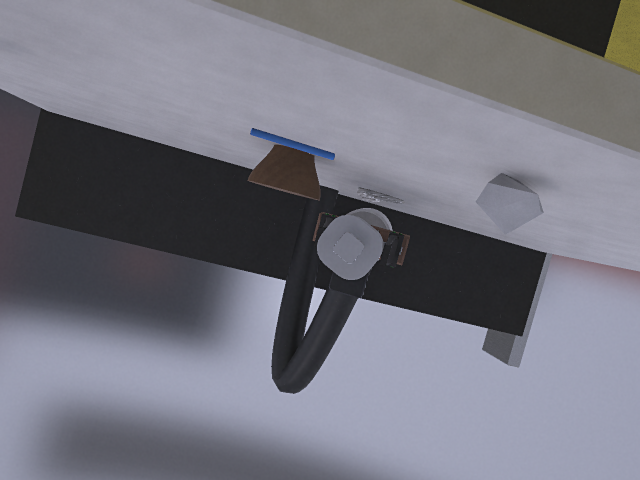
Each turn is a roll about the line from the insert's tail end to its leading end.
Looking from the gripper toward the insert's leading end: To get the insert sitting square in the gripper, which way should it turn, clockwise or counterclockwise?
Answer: clockwise
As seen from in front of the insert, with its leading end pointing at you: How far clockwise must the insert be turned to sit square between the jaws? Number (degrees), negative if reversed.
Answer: -23.5
